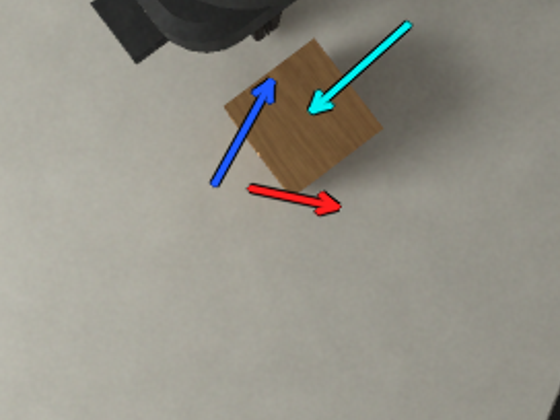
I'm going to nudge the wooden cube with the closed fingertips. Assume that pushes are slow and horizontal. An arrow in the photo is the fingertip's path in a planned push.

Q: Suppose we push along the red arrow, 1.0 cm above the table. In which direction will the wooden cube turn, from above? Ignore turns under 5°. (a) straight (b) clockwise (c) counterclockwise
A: c
